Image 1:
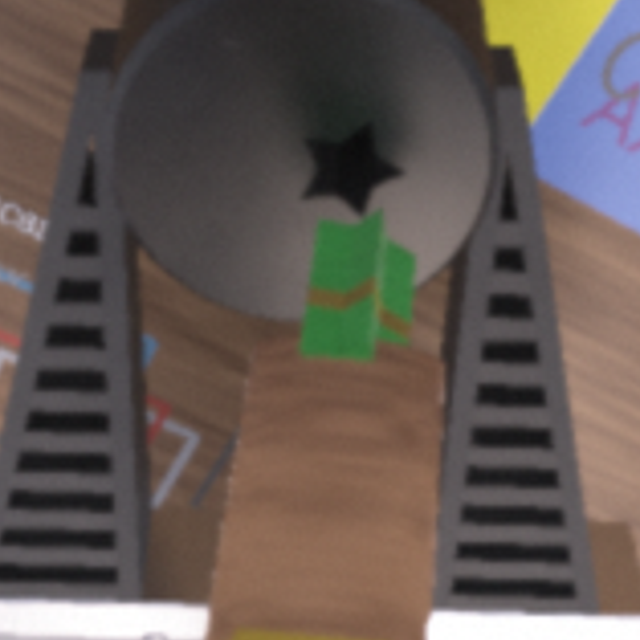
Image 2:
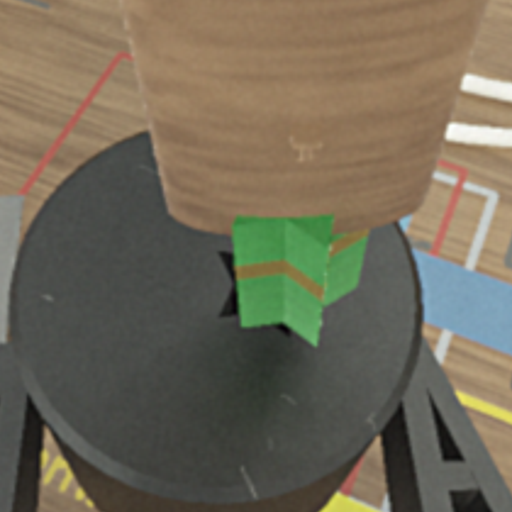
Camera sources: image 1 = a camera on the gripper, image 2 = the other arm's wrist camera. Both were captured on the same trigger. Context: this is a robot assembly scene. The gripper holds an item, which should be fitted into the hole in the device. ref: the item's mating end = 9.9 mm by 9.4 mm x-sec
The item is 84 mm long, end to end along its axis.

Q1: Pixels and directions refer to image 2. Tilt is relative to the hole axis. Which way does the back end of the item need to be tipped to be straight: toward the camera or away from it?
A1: The back end needs to be tipped away from the camera.
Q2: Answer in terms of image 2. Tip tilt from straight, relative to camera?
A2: 2° away from the camera.
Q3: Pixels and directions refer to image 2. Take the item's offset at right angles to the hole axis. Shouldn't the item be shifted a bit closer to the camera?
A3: No
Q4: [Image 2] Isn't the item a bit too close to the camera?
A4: Yes
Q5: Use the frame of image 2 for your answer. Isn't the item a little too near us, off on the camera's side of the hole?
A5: Yes
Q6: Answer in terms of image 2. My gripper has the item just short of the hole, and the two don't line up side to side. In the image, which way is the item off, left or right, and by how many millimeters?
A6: Right, 2 mm
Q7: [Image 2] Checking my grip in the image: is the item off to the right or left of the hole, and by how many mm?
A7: Right, 2 mm
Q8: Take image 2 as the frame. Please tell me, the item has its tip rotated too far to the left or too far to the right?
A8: Too far to the right.
